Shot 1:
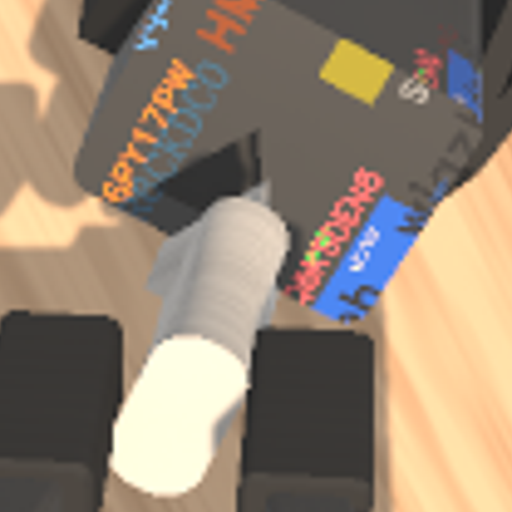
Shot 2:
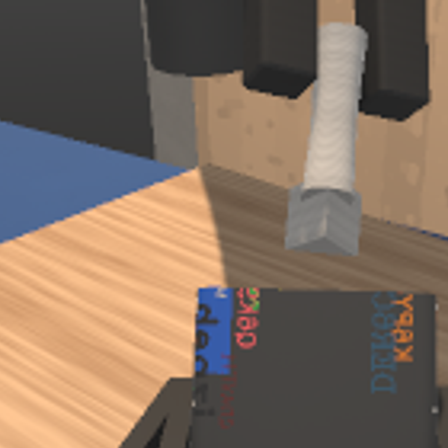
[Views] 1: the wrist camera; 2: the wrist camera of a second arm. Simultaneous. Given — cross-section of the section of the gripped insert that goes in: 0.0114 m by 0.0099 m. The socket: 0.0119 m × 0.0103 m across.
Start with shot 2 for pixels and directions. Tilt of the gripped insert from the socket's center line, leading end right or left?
Left

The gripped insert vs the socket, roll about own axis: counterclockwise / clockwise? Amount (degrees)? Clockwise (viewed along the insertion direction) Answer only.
3.0 deg counterclockwise
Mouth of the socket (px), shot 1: (224, 187)
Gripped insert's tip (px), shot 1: (236, 237)
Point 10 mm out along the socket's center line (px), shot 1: (213, 235)
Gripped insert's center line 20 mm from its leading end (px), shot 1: (201, 342)
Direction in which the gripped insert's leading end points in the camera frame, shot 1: [0.08, -0.50, 0.86]
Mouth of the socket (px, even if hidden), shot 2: (332, 316)
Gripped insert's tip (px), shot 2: (322, 247)
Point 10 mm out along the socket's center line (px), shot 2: (334, 252)
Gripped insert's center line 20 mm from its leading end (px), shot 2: (333, 122)
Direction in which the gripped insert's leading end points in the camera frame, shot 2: [-0.09, 0.99, -0.13]
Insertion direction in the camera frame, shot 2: [-0.03, 0.99, -0.14]
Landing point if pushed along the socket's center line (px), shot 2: (320, 315)
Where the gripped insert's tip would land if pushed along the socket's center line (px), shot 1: (246, 187)

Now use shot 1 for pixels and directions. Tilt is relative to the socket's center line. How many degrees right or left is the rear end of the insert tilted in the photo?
3.2° left.

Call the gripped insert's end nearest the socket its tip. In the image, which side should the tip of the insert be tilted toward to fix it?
Left
